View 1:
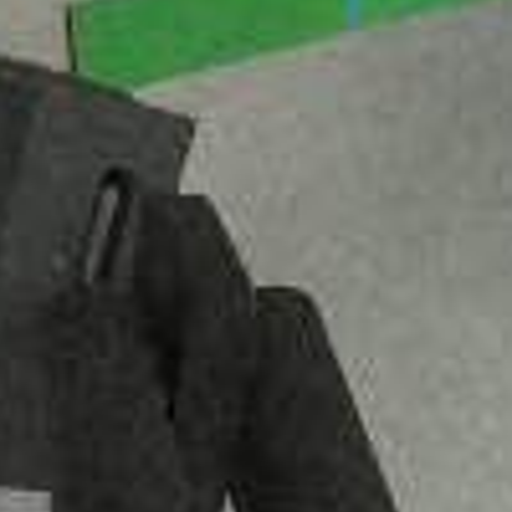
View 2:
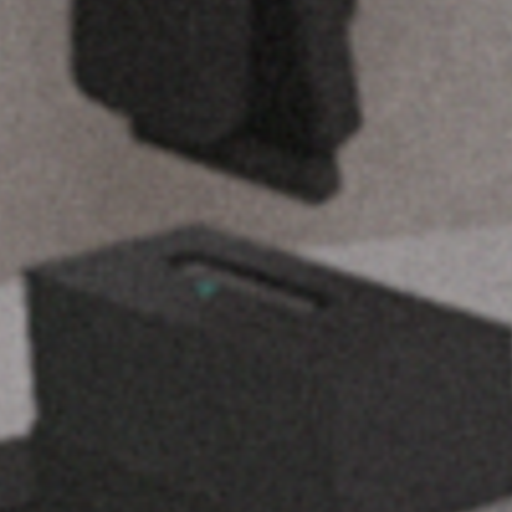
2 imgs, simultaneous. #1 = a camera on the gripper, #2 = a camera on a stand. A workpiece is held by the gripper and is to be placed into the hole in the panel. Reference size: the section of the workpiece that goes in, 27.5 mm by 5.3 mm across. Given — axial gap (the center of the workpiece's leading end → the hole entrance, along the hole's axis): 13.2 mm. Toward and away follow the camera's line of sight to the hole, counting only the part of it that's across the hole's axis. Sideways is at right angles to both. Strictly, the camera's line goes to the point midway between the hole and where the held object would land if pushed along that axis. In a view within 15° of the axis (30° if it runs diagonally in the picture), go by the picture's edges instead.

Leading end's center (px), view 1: [148, 284]
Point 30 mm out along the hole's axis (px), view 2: [229, 20]
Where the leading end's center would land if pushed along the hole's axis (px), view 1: [100, 257]
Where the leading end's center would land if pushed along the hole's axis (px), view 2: [243, 275]
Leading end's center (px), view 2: [235, 162]
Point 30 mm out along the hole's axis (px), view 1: [212, 334]
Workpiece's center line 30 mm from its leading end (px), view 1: [194, 408]
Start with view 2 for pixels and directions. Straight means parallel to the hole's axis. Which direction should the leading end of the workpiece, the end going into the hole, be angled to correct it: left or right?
left
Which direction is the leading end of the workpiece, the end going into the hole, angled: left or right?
right
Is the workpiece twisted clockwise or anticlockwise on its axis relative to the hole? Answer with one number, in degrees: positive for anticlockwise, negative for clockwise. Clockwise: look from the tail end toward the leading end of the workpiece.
14
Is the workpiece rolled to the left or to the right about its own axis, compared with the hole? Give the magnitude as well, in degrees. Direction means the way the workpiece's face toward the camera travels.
Right, 14 deg
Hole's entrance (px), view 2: [247, 279]
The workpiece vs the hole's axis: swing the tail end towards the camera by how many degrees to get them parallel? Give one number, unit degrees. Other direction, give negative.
-21
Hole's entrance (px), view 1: [94, 267]
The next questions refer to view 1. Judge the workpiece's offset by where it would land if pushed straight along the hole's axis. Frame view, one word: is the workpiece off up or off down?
up
